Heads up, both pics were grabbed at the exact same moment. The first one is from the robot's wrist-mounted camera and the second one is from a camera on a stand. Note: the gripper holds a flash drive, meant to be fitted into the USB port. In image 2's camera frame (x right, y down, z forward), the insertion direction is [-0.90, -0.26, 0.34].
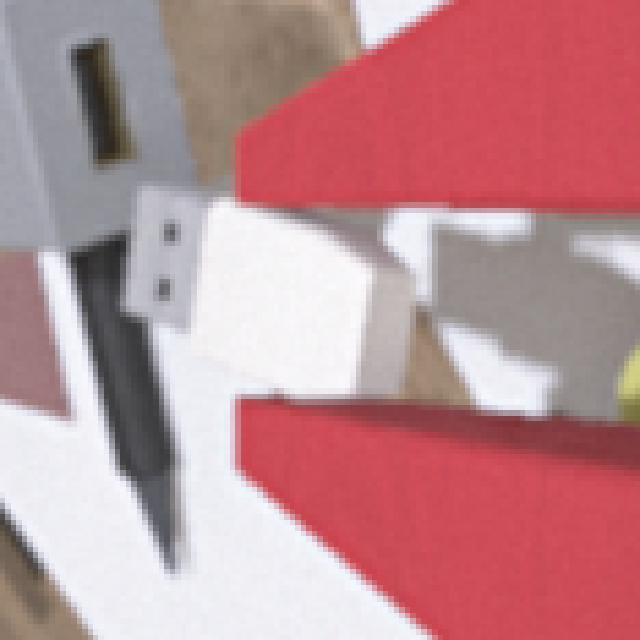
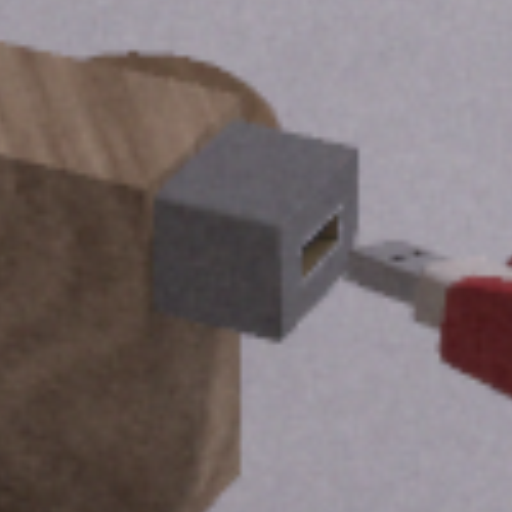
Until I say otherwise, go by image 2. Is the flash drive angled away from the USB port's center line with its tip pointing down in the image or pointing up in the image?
up
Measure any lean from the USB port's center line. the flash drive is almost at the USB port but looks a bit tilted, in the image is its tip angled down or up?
its tip is angled up.
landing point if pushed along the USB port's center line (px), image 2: (282, 238)
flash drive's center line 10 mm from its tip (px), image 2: (431, 282)
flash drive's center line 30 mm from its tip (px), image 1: (370, 327)
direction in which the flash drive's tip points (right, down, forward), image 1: [-0.64, -0.21, 0.74]
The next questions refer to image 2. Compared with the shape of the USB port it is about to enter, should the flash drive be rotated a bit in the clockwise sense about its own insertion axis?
No
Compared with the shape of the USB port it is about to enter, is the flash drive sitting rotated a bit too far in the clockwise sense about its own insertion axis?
Yes
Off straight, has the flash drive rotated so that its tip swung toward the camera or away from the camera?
Away from the camera
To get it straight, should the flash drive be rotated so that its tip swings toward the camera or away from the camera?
Toward the camera
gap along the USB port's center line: 13.0 mm
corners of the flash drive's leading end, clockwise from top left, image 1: (138, 183), (175, 183), (159, 308), (121, 309)
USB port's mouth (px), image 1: (102, 102)
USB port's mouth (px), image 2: (319, 244)
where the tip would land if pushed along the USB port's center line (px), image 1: (73, 242)
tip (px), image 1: (148, 246)
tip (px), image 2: (370, 259)
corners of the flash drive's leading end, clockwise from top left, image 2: (349, 247), (398, 238), (391, 270), (342, 280)
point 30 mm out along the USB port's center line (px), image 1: (290, 93)
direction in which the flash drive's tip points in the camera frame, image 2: [-0.79, -0.38, 0.48]
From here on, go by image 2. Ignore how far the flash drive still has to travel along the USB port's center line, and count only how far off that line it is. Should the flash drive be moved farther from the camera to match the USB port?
Yes
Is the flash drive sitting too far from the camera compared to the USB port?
No
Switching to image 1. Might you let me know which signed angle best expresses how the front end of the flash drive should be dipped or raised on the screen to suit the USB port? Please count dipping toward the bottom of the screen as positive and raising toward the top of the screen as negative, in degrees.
+11.4°
